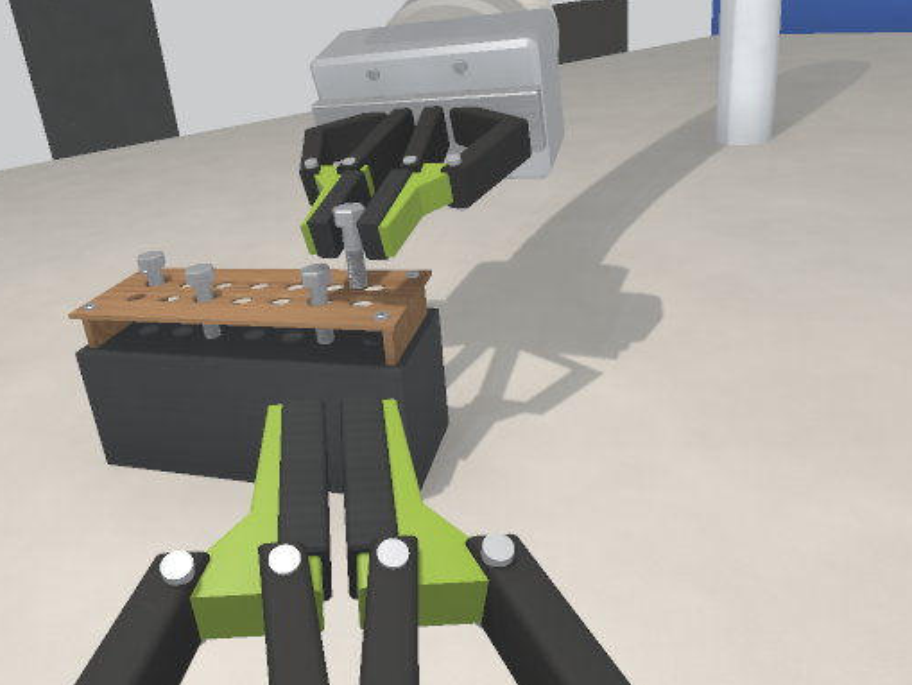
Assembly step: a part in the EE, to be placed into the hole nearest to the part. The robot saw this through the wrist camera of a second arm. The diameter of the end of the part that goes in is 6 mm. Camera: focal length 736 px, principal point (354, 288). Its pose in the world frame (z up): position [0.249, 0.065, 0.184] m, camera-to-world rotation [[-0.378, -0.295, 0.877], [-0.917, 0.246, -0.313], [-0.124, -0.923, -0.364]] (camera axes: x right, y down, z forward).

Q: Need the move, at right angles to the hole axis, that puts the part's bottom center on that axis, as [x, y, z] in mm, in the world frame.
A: [0.5, -0.4, 0.0]

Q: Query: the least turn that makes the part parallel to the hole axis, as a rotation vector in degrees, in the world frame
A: [0, 0, 0]

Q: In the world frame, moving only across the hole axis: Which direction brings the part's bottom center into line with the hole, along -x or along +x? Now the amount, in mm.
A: +x, 0.5 mm

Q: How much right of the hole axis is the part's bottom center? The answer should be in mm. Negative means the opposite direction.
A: -0.2

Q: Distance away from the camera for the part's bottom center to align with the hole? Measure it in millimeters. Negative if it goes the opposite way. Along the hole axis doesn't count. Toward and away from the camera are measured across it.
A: 0.6

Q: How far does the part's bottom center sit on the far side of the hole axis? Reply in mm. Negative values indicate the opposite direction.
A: -0.6

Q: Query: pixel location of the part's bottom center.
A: (358, 285)

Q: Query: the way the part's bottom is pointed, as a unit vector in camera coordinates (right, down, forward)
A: [0.13, 0.92, 0.36]

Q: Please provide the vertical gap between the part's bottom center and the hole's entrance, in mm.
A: 5.7 mm

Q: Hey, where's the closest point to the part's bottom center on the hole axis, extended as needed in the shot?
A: (359, 284)

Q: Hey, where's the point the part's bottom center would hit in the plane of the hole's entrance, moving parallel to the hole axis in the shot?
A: (360, 301)
